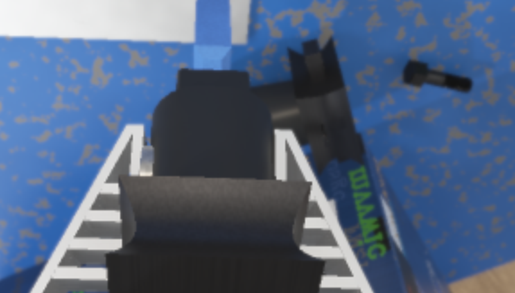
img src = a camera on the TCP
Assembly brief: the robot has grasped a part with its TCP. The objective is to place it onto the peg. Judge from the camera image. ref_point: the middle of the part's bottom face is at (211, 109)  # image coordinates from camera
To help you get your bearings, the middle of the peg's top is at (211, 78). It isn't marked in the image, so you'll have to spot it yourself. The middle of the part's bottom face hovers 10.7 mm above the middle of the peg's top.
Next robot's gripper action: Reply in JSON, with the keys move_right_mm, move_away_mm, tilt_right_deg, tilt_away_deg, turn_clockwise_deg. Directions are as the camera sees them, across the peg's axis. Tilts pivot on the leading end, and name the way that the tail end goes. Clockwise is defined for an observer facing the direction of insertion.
{"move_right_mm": 0.0, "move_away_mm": 0.0, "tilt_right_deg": 0, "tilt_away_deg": 0, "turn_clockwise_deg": 0}

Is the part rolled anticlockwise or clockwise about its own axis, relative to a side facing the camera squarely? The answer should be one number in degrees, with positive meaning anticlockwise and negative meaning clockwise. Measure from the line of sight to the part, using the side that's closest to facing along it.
-2

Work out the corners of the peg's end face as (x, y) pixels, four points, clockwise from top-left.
(203, 58), (221, 59), (219, 96), (201, 96)

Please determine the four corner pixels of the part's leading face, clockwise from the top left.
(177, 67), (249, 70), (242, 148), (176, 145)

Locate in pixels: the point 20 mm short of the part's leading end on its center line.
(210, 180)

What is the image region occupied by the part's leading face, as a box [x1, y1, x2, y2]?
[176, 67, 249, 148]

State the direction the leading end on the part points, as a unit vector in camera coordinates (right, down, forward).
[0.02, -0.62, 0.79]

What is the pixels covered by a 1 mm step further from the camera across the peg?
3.9

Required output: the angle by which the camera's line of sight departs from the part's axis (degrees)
38

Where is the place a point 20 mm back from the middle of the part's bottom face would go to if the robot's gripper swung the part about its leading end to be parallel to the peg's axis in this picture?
(210, 180)

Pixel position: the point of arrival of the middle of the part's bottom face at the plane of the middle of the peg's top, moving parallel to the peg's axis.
(211, 78)
